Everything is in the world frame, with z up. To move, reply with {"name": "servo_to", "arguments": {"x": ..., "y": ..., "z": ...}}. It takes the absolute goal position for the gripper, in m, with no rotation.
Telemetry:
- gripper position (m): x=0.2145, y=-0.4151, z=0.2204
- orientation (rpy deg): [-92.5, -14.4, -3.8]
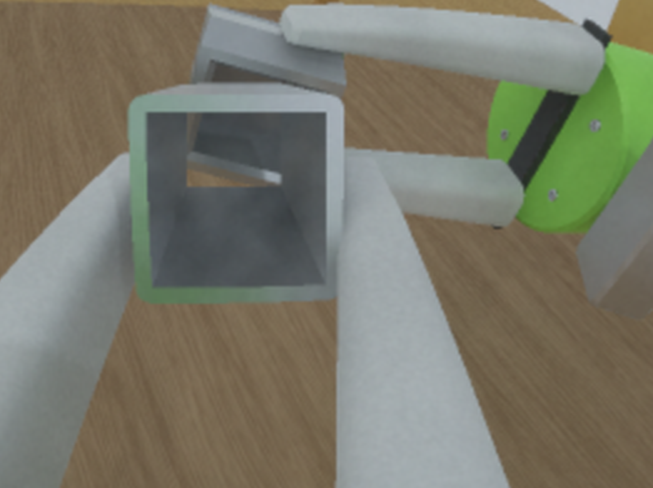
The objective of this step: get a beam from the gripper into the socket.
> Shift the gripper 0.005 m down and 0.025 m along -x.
{"name": "servo_to", "arguments": {"x": 0.1895, "y": -0.4151, "z": 0.2154}}

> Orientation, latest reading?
[-92.5, -14.4, -3.8]
